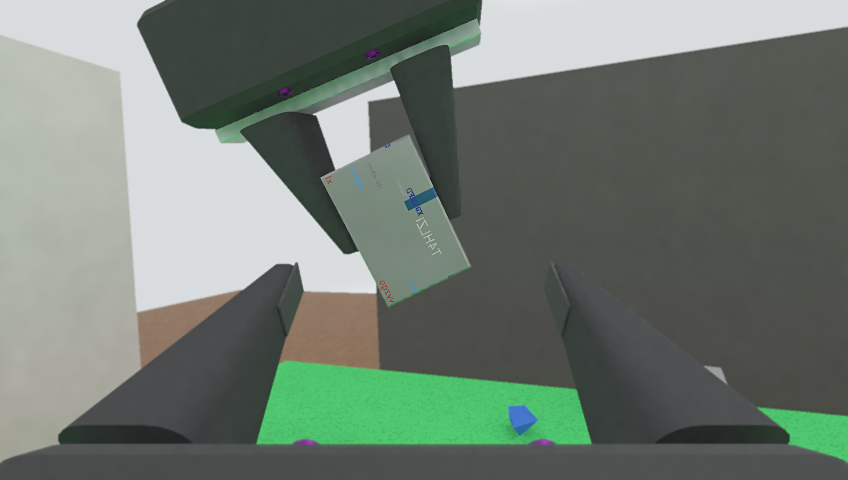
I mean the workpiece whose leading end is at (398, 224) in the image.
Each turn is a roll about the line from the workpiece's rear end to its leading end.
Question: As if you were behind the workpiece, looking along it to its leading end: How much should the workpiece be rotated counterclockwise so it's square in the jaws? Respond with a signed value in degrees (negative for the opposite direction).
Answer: 5.1
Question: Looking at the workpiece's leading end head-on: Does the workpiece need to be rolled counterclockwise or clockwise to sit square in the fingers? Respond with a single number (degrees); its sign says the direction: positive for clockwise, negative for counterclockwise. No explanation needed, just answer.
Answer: 5.1
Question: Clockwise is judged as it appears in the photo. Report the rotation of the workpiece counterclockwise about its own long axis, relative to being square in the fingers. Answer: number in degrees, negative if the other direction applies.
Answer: 5.1
